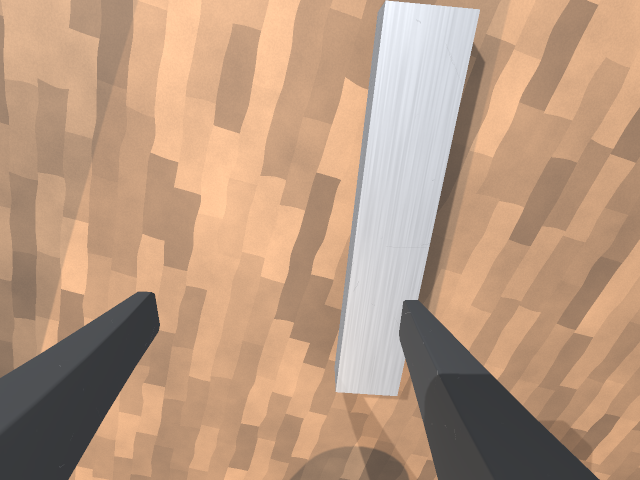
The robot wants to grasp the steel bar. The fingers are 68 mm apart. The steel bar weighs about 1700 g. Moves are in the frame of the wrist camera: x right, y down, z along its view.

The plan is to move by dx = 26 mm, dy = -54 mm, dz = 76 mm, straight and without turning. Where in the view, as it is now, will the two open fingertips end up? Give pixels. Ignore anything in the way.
(280, 169) and (418, 174)

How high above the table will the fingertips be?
30 mm

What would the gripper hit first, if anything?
Nothing

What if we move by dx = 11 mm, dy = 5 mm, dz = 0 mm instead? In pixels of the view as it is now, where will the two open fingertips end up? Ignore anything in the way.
(195, 326) and (438, 334)

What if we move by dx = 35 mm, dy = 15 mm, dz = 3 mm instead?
(284, 359) and (520, 366)

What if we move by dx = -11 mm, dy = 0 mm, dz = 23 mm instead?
(155, 296) and (354, 303)

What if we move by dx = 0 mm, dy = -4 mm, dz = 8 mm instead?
(169, 290) and (395, 297)

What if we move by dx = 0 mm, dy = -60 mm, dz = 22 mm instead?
(186, 121) and (386, 128)

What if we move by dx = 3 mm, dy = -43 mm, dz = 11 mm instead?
(182, 165) and (401, 172)

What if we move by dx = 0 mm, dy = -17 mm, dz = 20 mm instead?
(184, 247) and (387, 253)

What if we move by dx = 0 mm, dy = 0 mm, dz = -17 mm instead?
(123, 324) and (417, 333)
